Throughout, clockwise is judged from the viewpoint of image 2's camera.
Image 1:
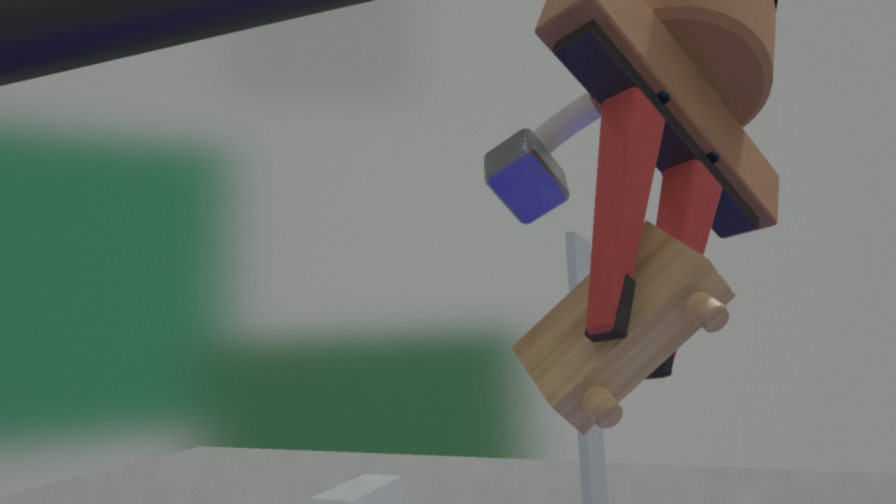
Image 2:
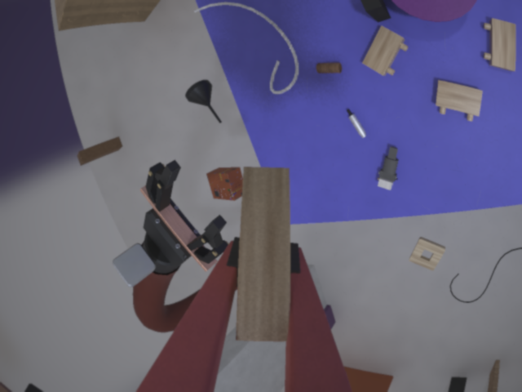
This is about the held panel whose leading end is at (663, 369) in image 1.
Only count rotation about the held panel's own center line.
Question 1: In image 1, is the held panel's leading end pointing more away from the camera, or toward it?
Toward
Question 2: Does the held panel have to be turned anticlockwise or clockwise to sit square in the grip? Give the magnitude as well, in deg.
Clockwise, 4.6°
